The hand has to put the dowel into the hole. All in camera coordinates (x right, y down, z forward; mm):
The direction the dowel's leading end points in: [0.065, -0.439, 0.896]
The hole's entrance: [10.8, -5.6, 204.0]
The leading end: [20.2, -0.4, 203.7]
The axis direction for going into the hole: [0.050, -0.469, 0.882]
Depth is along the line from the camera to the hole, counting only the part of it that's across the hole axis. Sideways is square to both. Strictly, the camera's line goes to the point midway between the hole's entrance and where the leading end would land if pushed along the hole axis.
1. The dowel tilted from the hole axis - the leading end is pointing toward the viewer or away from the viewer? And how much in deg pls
1.9 deg away
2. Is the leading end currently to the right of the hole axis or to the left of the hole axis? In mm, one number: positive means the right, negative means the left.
9.2
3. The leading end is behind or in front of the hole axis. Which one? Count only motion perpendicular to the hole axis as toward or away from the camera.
behind
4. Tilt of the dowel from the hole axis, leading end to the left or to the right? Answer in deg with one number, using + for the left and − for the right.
-0.7
